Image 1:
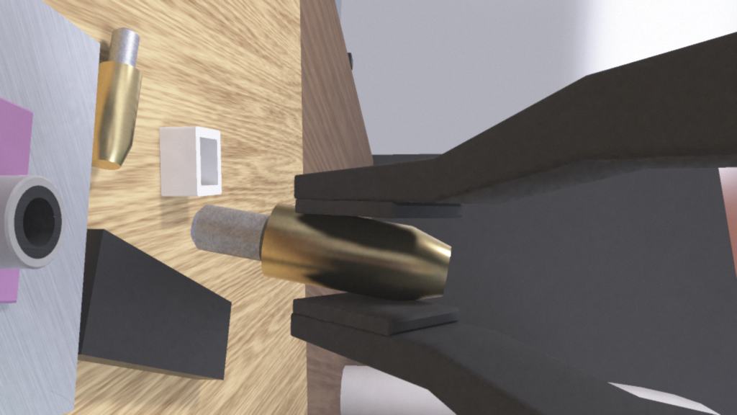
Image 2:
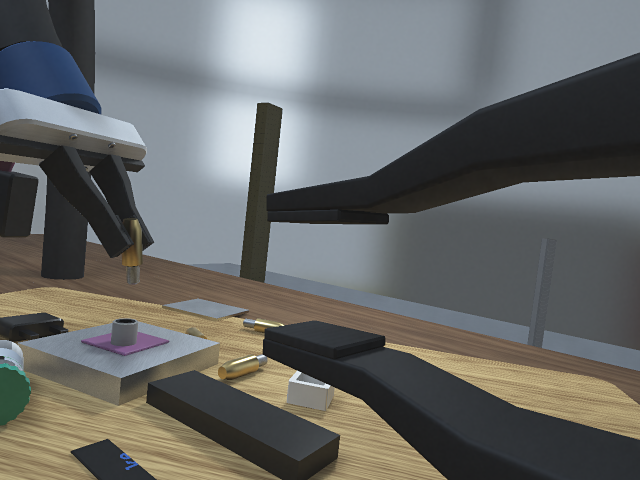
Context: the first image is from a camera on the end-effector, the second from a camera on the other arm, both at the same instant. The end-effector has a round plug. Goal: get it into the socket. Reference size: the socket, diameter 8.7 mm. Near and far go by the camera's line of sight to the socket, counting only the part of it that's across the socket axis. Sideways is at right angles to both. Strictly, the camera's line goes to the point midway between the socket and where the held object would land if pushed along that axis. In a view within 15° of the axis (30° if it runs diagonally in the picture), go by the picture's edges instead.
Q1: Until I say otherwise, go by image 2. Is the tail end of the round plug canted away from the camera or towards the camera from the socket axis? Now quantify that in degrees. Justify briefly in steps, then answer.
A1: If it were straight, the round plug would be seen about 80° from end-on
It's seen about 72° from end-on
Its tail end leans 80 - 72 = 8° towards the camera, so its tip points away from the camera
So: towards, 8°
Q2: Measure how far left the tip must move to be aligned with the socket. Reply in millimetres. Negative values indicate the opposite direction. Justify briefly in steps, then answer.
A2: Tip at (133, 283), socket at (125, 321)
Gap along the axis ≈ 27.2 mm
Pushed straight in, it lands at (129, 322)
Its miss has a component of 4.3 px right
Scale that way ≈ 1.58 px/mm
Offset = 4.3 / 1.58 = 2.7 mm
So: 2.7
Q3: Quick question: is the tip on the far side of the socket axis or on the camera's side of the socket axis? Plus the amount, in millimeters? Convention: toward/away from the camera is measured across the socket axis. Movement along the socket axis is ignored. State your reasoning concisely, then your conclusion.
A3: Image 2: tip at (133, 283), socket at (125, 321)
Image 1: tip at (197, 225), socket at (39, 222)
Let g be the gap along the axis, d the offset away from image 2's camera, and s the offset to the right in image 2
s ≈ 2.7 mm
In image 2 it looks 25.5 mm out along the axis: 0.97 g + 0.26 d = 25.5
In image 1 it looks 0.7 mm across the axis (down is positive): -0.77 d - 0.64 s = 0.7
Solving: g = 27.1 mm, d = -3.2 mm
So: camera's side, 3.2 mm
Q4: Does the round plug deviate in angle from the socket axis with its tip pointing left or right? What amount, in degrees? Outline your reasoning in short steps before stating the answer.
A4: Tip at (133, 283)
30 mm back along its center line: (131, 240)
If it were straight, that would be at (137, 239)
The difference has a component of 5.6 px left
At about 1.61 px/mm, that's 5.6 / 1.61 = 3.5 mm
Its tail end leans asin(3.5 / 30) = 7° that way, so its tip points right
So: right, 7°
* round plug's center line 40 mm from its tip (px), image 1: (420, 266)
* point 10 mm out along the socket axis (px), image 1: (93, 222)
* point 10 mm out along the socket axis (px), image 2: (126, 306)
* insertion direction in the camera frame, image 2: [-0.11, 0.99, 0.05]
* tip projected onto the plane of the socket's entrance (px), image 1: (53, 225)
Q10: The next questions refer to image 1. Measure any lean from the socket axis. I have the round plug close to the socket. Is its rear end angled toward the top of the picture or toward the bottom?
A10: Bottom
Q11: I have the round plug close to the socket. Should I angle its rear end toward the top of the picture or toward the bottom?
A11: Top
